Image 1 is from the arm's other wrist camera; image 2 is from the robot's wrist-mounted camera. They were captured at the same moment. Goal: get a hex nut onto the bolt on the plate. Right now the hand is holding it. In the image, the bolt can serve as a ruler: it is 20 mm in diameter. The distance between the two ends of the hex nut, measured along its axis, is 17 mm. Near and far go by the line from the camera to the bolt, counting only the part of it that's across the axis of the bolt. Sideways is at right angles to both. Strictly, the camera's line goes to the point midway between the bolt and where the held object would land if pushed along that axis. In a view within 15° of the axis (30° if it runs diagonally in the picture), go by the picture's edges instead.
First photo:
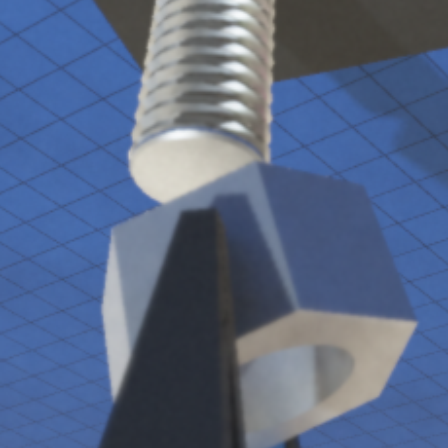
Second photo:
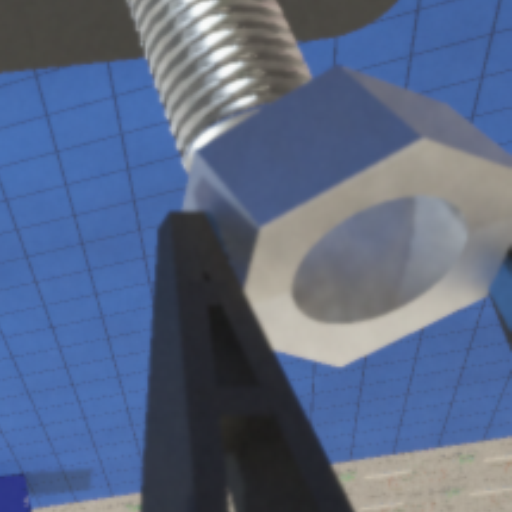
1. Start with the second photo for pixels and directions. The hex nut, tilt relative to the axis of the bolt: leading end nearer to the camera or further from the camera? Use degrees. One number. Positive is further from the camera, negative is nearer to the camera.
11.4

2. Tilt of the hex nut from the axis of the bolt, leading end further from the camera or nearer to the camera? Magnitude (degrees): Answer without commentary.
Further, 11.4 degrees

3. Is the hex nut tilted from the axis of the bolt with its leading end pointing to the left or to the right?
Left

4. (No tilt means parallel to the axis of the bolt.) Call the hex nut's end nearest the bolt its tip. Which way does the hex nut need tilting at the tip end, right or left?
Right

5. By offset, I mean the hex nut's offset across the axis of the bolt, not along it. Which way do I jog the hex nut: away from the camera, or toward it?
away

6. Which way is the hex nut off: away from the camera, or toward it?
toward

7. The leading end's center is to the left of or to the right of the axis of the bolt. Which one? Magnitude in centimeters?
Right, 0.35 cm

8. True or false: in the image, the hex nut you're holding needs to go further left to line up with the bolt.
True
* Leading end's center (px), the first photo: (232,244)
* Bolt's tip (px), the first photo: (197,175)
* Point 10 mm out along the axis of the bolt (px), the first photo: (190,248)
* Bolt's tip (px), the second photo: (258,152)
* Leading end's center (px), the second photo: (302,182)
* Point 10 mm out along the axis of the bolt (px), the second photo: (281,208)
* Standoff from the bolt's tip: 0.97 cm
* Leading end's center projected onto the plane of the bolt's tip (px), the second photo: (278,127)
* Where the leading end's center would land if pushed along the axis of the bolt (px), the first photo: (236,173)

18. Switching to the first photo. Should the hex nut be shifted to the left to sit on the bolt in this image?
Yes

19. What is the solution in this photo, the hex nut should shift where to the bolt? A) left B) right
A
